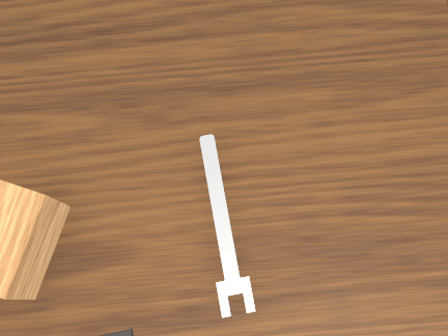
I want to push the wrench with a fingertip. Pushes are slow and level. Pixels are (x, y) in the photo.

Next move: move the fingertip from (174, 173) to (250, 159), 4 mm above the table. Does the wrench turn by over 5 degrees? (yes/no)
yes
